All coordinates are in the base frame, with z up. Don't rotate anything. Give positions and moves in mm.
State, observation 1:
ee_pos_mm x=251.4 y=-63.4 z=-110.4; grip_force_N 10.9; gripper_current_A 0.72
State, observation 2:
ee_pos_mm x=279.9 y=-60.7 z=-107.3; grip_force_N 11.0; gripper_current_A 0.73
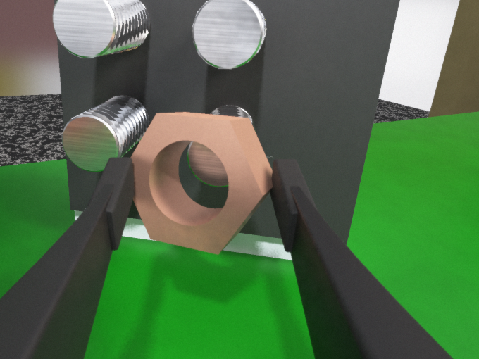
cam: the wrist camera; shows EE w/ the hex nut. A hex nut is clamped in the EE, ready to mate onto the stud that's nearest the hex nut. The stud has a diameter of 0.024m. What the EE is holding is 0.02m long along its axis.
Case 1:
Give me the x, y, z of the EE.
x=279.9 y=-60.7 z=-107.3
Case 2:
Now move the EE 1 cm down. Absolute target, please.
x=279.9 y=-60.7 z=-117.3
